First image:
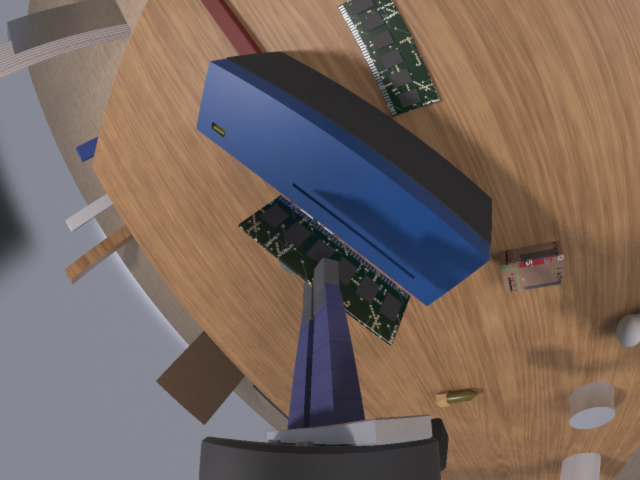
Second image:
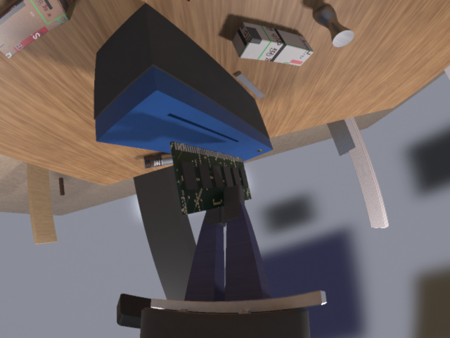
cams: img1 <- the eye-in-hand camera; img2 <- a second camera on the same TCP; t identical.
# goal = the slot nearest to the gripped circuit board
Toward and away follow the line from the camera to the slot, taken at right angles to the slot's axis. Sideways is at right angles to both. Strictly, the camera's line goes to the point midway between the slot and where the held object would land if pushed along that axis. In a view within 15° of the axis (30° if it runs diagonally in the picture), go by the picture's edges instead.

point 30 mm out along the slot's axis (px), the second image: (224, 173)
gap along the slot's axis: 14.8 mm
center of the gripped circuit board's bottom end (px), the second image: (215, 151)

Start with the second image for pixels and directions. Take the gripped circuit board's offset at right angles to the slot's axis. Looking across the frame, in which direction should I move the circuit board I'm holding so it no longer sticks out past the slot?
To the right.
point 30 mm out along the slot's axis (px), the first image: (328, 263)
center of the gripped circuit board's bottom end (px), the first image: (345, 245)
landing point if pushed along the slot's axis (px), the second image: (209, 131)
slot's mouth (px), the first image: (353, 230)

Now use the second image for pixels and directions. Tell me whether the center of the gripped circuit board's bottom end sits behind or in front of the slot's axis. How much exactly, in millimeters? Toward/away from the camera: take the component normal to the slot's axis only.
0.8 mm in front
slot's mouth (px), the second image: (212, 131)
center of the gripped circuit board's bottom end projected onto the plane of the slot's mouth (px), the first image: (356, 231)

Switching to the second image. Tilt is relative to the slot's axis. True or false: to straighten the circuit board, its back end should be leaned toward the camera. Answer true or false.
true

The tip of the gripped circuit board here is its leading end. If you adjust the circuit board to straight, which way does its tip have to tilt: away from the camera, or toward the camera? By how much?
Away from the camera, 2.2 degrees
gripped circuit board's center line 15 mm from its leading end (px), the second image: (220, 174)

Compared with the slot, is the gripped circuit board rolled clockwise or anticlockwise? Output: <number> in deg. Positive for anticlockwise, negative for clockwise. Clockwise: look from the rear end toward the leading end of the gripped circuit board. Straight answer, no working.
0.0
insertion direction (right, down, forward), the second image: [-0.28, -0.94, 0.19]

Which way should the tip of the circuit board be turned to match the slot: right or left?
Left
